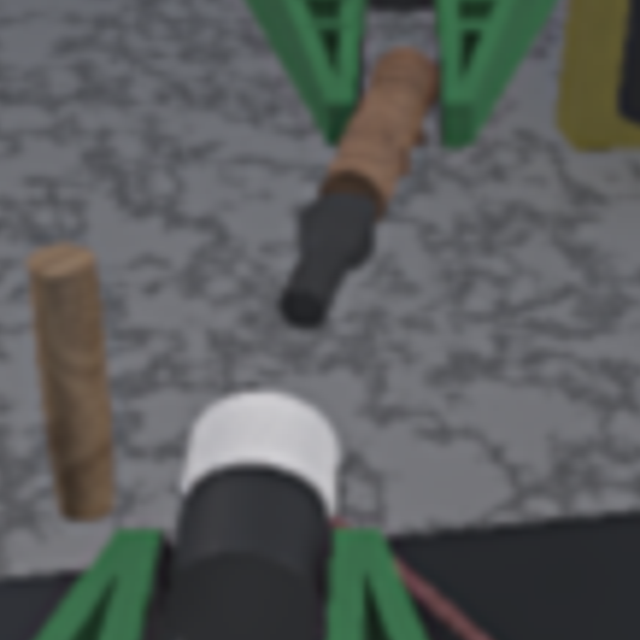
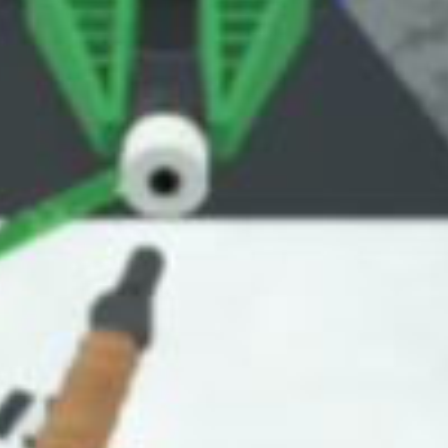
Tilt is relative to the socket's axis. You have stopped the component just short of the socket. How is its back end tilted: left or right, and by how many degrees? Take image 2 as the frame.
Left, 11°

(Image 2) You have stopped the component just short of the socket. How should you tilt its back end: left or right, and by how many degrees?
Right, 11°

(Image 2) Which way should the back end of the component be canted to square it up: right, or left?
It should be canted right.

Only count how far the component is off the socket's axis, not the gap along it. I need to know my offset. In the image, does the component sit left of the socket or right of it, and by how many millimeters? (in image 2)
Left of it, 2.9 mm
